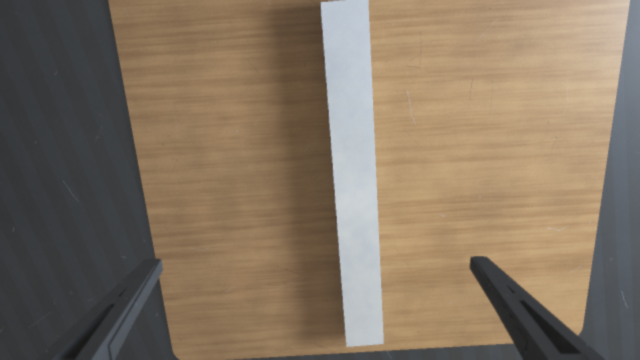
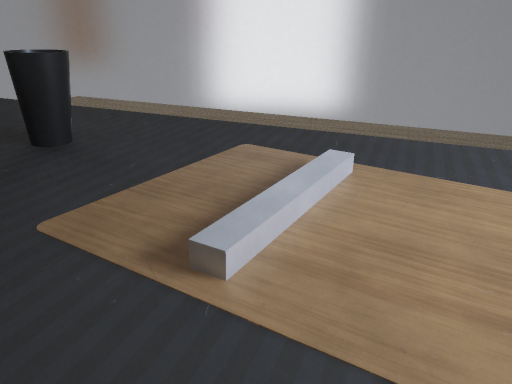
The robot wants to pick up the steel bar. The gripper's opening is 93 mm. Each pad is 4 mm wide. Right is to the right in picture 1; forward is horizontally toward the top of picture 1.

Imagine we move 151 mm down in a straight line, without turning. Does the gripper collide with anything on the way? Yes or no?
No
